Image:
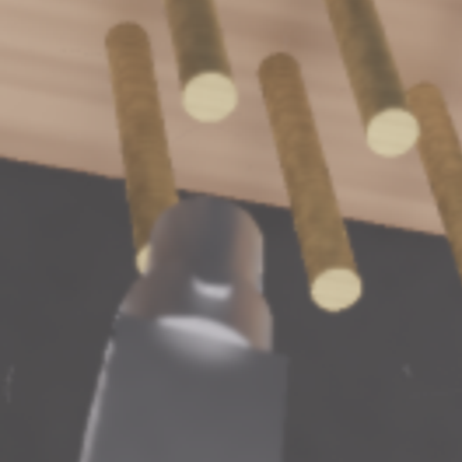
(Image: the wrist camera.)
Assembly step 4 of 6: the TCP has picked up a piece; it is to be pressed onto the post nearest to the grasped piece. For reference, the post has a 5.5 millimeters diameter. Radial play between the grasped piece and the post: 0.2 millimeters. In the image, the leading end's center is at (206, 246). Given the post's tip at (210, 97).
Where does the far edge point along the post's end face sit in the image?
(214, 120)

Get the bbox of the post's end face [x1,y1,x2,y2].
[183, 73, 236, 121]

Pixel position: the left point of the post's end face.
(183, 102)

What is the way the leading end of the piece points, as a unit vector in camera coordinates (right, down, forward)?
[0.00, -0.62, 0.79]

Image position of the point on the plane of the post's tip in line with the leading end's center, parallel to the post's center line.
(176, 87)

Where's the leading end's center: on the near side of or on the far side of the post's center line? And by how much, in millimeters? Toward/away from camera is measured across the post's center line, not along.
1.8 mm to the near side

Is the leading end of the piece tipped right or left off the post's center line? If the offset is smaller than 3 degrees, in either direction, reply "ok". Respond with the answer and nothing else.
right

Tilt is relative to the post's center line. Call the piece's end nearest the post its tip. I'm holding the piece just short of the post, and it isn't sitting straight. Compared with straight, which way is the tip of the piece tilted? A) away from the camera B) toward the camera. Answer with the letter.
A

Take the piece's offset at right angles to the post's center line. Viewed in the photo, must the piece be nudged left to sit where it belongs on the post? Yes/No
No
